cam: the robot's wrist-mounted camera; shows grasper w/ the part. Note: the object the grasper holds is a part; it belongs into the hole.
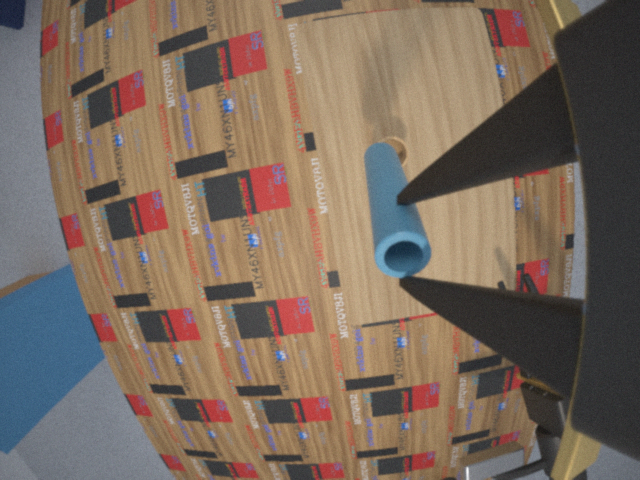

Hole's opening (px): (392, 153)
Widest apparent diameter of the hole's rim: 29 px
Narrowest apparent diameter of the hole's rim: 29 px
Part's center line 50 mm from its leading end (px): (386, 182)
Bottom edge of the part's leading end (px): (379, 173)
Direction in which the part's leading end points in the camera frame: [0.08, -0.58, 0.81]
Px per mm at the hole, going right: 1.0
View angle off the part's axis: 21 deg
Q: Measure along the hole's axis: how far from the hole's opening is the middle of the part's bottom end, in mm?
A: Unclear when looking along the axis: roughly 17 to 52 mm. A look from the side would settle it.
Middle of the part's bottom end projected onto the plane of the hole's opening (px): (375, 158)
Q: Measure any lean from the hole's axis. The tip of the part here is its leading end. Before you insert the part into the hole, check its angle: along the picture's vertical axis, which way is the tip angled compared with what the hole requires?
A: Up
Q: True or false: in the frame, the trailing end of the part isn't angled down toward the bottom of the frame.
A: False
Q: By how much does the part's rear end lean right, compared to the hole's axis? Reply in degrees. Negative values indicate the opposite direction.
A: -1
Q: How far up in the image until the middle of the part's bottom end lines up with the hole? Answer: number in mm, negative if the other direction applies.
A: 5.3
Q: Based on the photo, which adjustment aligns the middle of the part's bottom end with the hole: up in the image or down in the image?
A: Up
